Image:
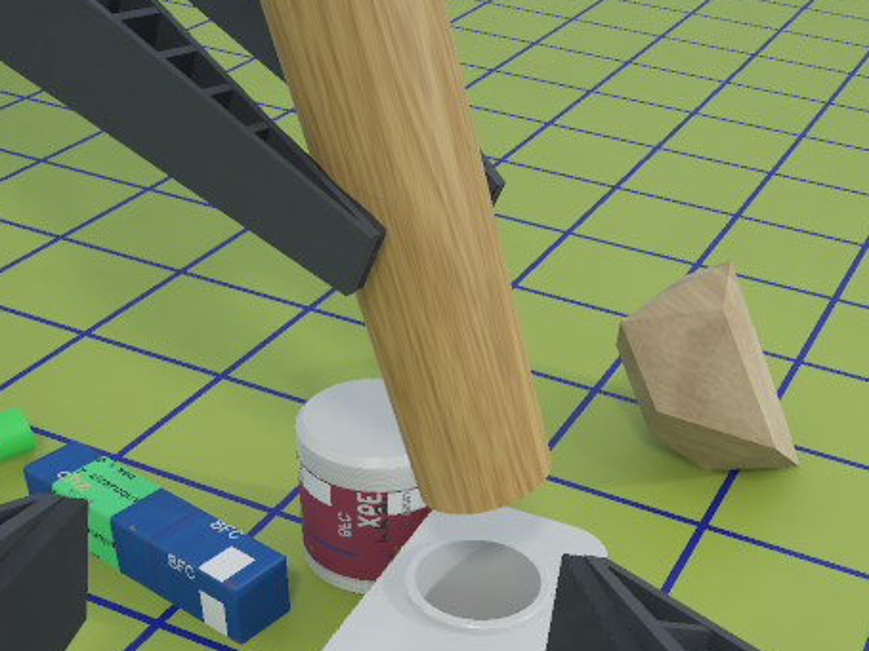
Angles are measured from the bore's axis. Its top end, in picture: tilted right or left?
left

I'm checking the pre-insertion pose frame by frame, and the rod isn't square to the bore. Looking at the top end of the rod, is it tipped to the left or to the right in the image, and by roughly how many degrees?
To the left, about 17°

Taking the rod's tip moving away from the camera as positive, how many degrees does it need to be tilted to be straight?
3°

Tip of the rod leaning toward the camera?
Yes

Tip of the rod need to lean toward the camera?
No
